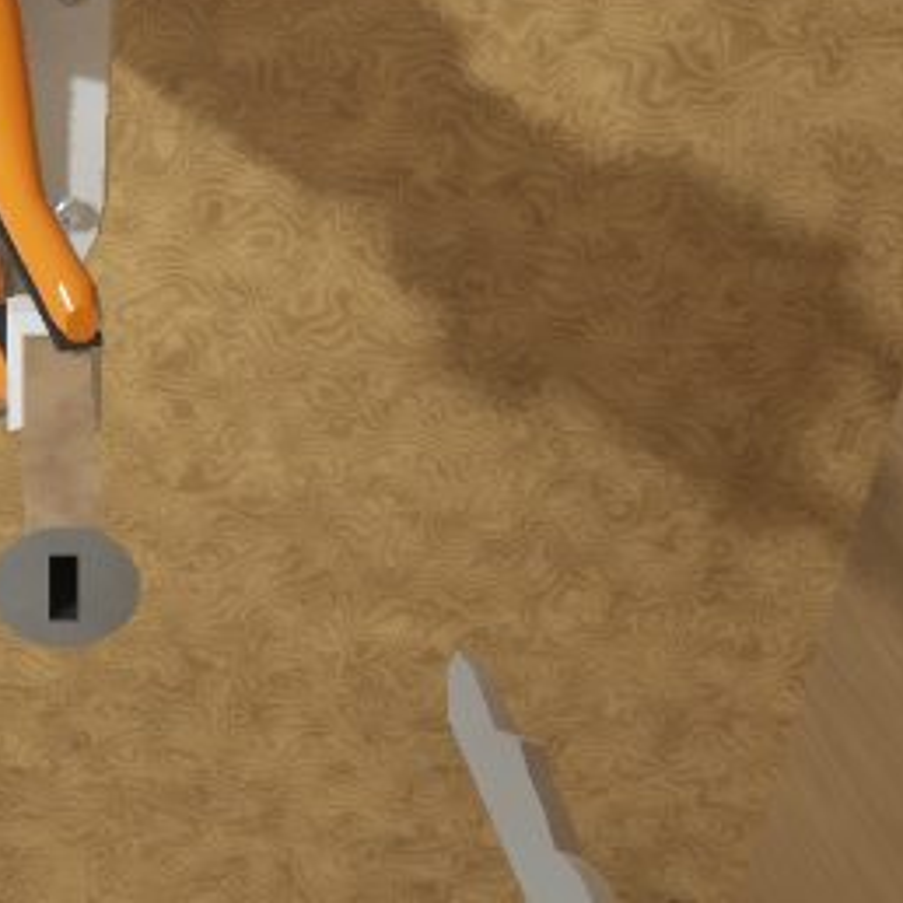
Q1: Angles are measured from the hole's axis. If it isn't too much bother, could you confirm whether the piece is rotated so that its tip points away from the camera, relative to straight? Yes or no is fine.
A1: Yes
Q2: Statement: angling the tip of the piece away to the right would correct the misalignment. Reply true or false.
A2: true
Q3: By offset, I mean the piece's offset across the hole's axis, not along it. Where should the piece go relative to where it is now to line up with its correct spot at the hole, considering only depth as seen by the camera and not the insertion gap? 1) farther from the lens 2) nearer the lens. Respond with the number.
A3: 2
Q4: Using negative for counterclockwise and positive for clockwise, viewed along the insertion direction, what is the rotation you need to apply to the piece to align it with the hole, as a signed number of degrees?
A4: -19.0°
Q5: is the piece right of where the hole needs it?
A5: yes
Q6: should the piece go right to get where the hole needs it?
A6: no
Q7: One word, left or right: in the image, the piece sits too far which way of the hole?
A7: right
